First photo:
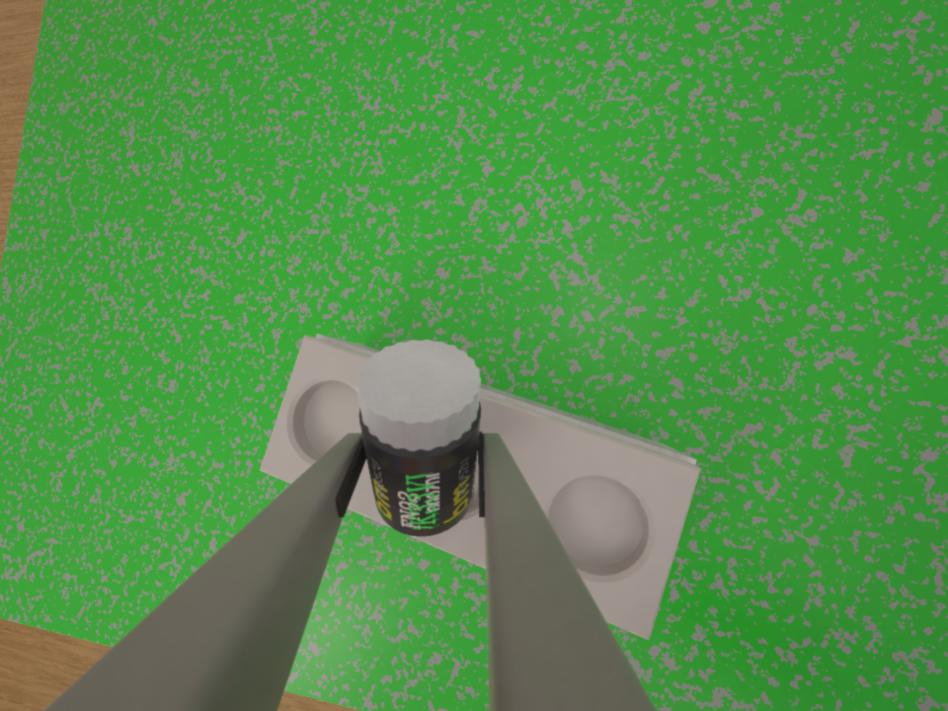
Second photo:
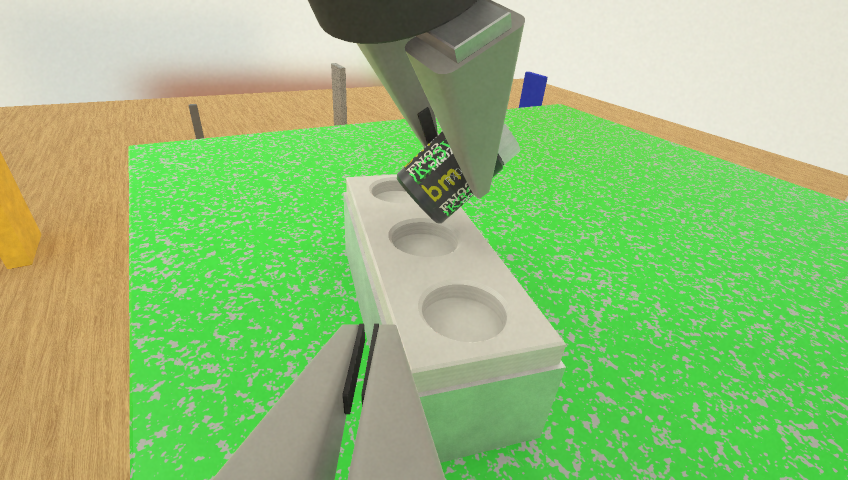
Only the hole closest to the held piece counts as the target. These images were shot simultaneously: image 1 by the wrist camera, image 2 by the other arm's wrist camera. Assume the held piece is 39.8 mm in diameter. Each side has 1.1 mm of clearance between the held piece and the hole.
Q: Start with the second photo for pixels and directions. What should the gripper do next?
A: Tilt the held piece's tail end 43 deg left and 22 deg towards the camera, pivoting on its leading end. Shift the held piece 6.5 mm right and 1.7 mm towards the camera. Then push it straight in.
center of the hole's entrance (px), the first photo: (451, 469)
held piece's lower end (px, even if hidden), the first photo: (425, 491)
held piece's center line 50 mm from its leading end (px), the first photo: (421, 406)
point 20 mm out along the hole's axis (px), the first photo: (439, 479)
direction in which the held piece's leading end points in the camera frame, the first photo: [-0.05, 0.78, 0.63]
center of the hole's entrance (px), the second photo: (425, 236)
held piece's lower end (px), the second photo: (417, 200)
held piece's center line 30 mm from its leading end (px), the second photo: (454, 166)
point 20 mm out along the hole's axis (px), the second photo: (427, 207)
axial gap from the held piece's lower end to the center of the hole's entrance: 23.1 mm
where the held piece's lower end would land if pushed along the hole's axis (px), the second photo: (414, 233)
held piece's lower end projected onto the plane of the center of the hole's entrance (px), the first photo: (440, 478)

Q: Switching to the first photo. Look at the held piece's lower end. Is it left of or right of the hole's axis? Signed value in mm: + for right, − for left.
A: -5.2
